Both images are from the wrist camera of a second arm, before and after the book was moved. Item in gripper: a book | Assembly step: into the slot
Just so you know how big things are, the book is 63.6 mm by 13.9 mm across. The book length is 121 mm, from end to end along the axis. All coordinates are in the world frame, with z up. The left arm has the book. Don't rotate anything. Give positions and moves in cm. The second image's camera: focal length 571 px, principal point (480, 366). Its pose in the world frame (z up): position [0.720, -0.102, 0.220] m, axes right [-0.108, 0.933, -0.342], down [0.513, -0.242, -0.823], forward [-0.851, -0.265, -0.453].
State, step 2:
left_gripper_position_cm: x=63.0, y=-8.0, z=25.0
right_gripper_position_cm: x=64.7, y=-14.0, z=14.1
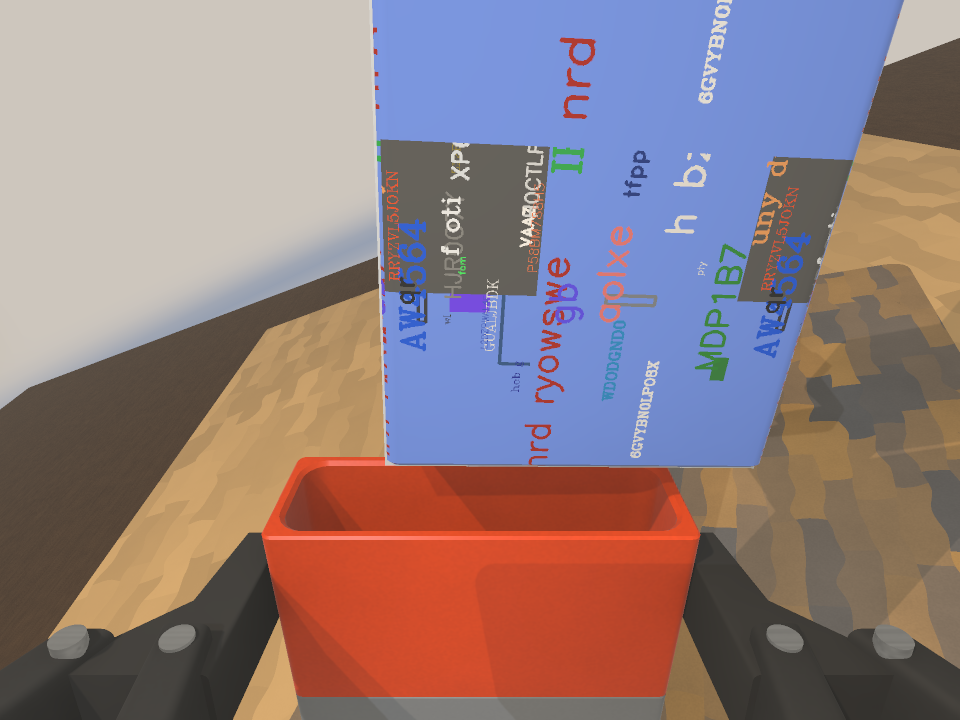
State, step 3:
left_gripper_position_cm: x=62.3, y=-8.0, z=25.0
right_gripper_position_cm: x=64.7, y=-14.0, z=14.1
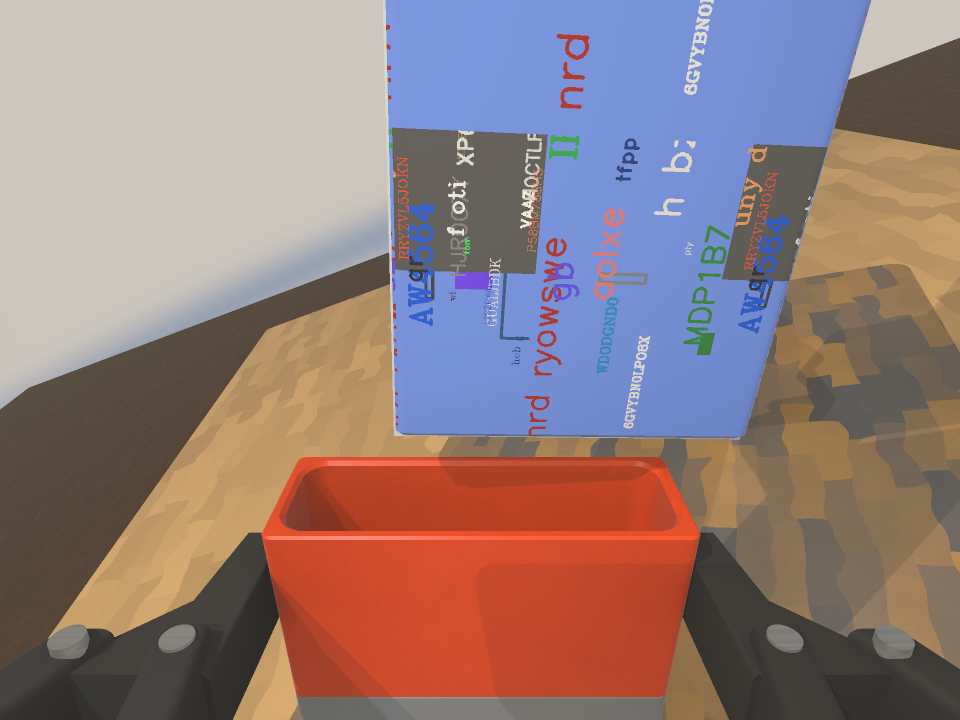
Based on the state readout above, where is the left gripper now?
x=62.3, y=-8.0, z=25.0
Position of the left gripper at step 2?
x=63.0, y=-8.0, z=25.0
